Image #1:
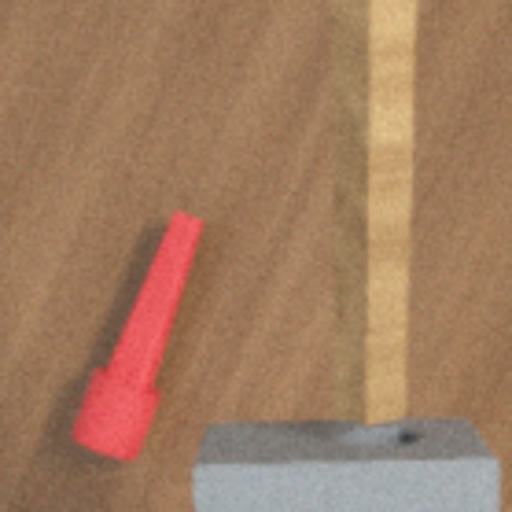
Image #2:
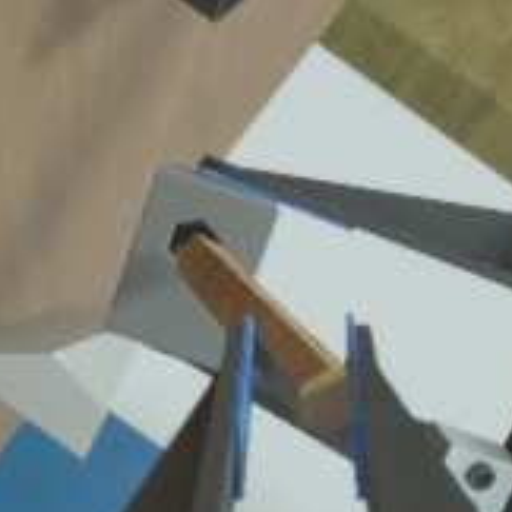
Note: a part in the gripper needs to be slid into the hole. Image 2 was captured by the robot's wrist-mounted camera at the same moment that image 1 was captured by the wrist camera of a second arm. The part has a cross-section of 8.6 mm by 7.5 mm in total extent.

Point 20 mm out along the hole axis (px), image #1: [380, 250]
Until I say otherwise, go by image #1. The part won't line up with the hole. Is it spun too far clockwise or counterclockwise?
It's spun 21° too far counterclockwise.
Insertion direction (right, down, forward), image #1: [0.02, 0.97, 0.26]
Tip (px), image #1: [370, 407]
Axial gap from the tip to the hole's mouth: 3.4 mm
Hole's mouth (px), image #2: [192, 246]
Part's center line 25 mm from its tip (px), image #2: [236, 300]
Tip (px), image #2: [197, 258]
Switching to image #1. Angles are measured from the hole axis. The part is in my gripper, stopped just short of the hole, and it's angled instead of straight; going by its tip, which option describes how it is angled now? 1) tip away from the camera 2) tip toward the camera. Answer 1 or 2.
1
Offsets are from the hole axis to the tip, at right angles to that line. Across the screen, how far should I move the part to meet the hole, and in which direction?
1.1 mm to the right
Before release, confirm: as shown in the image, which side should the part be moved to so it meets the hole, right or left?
Right
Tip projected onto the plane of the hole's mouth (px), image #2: [198, 255]
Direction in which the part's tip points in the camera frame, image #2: [-0.29, -0.28, 0.92]
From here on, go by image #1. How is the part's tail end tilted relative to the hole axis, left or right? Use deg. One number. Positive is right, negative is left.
1
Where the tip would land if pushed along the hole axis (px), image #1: [370, 439]
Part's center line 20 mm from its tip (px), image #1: [372, 226]
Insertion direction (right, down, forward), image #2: [-0.05, -0.20, 0.98]
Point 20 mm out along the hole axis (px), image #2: [191, 266]
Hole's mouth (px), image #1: [380, 436]
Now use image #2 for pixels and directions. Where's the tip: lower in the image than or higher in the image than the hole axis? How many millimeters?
1.6 mm lower
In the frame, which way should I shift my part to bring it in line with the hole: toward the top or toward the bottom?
top
